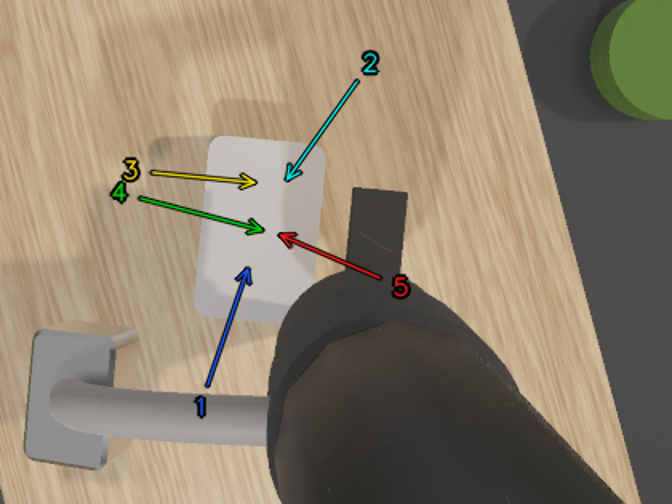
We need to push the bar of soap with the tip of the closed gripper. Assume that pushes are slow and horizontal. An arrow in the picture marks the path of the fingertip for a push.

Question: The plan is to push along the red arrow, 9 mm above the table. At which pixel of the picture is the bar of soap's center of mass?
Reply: (260, 227)

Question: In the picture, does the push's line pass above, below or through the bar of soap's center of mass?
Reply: Through it

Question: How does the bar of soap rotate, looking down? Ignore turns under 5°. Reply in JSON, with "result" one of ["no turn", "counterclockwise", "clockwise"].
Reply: {"result": "no turn"}
